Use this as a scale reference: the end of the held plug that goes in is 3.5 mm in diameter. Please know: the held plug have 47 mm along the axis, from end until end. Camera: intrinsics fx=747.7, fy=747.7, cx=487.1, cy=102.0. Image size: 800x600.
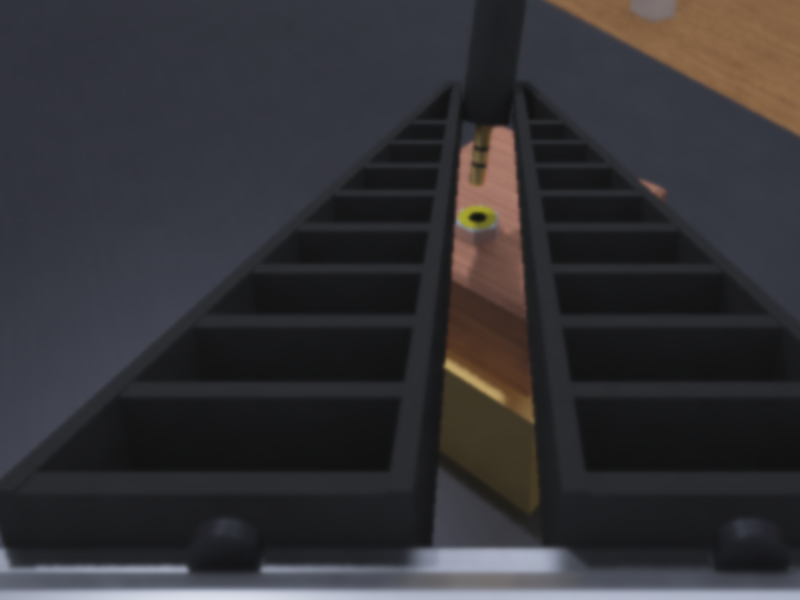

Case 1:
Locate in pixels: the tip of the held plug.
(476, 184)
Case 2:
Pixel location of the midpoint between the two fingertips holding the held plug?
(487, 101)
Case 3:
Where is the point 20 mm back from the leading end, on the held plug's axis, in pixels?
(488, 92)
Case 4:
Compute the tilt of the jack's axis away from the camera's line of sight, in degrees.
54
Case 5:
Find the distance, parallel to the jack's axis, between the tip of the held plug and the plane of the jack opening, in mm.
7.9 mm
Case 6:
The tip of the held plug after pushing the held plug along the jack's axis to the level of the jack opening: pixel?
(476, 215)
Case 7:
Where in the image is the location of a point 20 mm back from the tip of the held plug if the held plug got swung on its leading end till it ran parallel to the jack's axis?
(475, 101)
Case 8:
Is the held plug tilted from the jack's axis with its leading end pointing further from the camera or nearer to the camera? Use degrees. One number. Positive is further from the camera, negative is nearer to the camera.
-18
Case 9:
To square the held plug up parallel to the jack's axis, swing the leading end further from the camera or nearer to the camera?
further
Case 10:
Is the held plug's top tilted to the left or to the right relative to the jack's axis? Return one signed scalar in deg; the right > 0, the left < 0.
8
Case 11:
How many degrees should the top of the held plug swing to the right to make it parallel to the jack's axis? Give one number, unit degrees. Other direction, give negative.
-8
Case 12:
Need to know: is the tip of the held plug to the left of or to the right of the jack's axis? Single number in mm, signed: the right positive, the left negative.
-0.3
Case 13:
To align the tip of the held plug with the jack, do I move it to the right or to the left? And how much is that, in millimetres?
0.3 mm right
